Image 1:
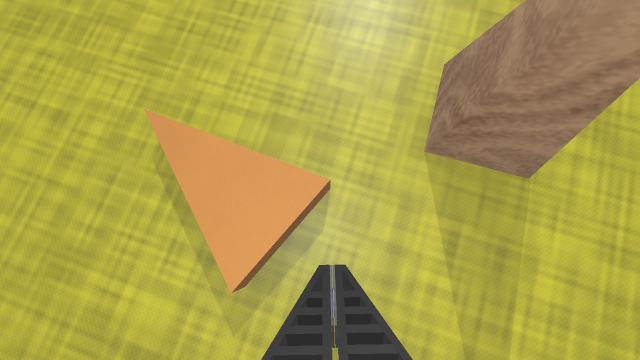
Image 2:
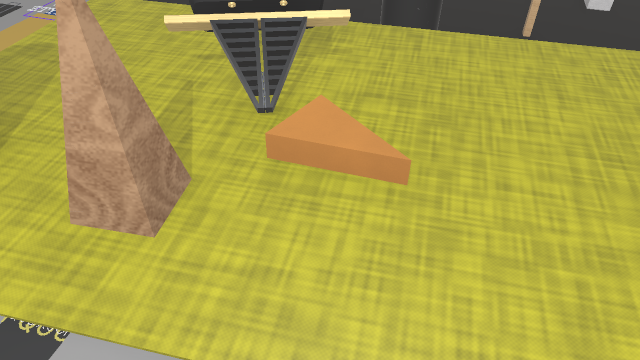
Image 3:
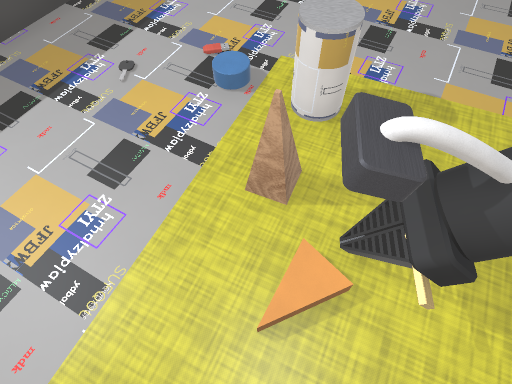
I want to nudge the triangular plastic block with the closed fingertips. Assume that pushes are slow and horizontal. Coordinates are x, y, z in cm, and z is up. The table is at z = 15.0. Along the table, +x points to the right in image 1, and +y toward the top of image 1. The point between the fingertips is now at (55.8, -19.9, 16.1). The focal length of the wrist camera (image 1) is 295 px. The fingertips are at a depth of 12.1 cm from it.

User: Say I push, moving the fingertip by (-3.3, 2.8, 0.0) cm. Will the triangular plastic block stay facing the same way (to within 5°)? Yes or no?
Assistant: Yes

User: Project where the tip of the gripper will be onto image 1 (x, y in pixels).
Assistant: (255, 208)
